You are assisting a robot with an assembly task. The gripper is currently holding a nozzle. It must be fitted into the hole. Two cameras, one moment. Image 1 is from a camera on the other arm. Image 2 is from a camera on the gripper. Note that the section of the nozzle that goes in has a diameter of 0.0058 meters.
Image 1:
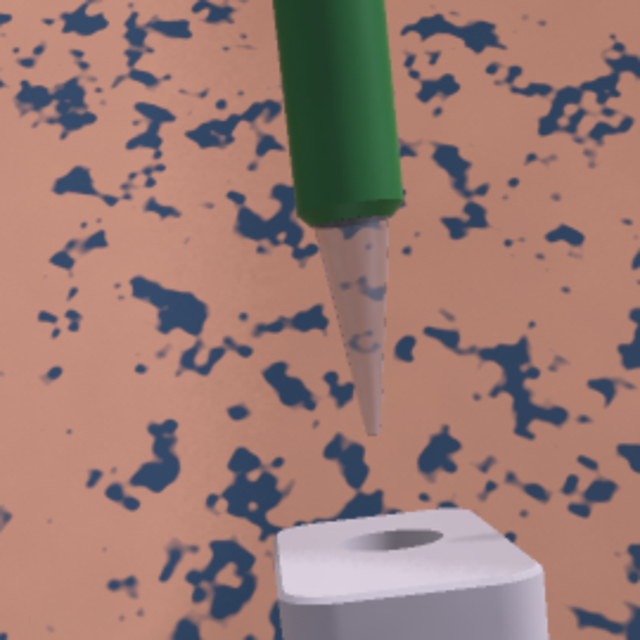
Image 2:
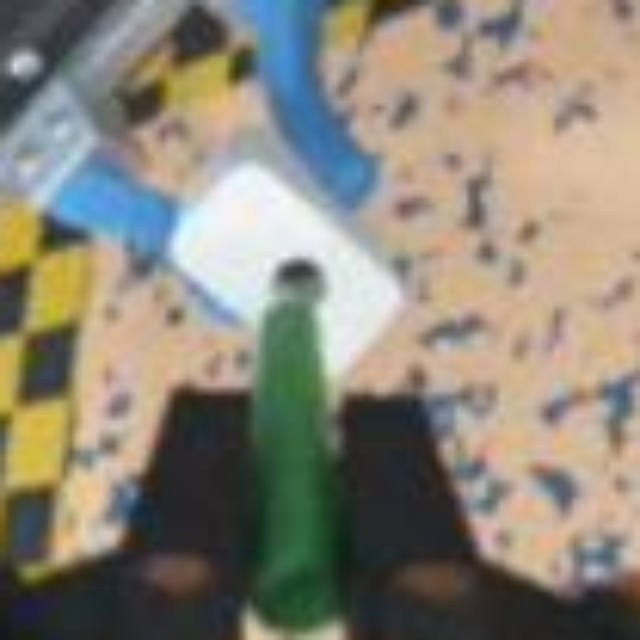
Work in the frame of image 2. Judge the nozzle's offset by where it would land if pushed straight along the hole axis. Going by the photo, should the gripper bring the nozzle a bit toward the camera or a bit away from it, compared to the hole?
A bit away from the camera, 2 mm.
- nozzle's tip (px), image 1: (373, 434)
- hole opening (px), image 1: (390, 540)
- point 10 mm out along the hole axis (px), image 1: (378, 419)
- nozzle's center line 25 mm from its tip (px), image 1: (338, 101)
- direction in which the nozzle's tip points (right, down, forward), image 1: [0.13, 0.98, 0.17]
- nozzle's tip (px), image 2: (288, 288)
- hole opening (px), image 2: (299, 285)
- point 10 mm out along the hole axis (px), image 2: (300, 307)
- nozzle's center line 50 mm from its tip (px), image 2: (292, 432)
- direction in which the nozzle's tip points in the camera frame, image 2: [0.07, -0.28, 0.96]
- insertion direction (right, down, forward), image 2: [0.07, -0.28, 0.96]
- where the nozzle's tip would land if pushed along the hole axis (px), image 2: (287, 269)
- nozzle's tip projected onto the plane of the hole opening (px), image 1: (385, 547)
